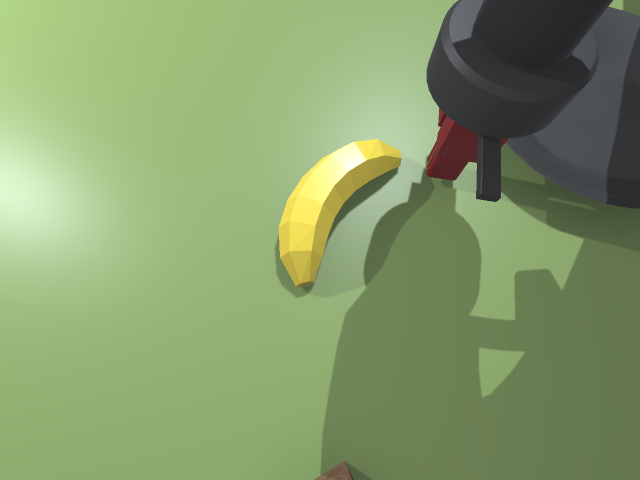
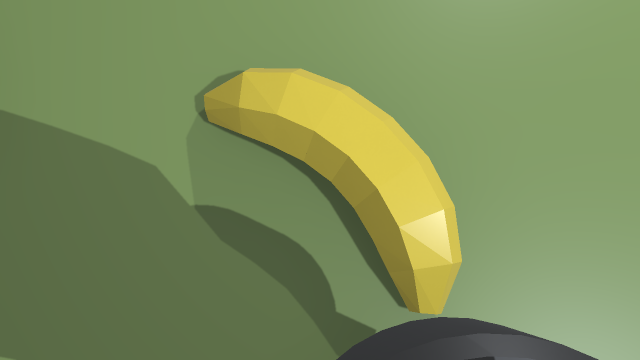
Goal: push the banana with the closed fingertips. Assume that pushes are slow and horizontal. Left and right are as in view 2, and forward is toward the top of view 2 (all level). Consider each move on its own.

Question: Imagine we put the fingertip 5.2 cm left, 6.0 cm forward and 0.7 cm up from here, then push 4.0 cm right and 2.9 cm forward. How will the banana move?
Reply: It slides, and turns clockwise by about 25° (seen from above).

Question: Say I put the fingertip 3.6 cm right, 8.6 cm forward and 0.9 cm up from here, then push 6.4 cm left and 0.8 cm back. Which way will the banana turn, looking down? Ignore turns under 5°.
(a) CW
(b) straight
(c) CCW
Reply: a

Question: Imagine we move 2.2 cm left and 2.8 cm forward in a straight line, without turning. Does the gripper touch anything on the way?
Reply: No

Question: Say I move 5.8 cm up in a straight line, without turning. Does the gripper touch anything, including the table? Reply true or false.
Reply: false

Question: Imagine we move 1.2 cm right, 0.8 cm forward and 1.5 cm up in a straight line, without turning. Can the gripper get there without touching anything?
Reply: Yes
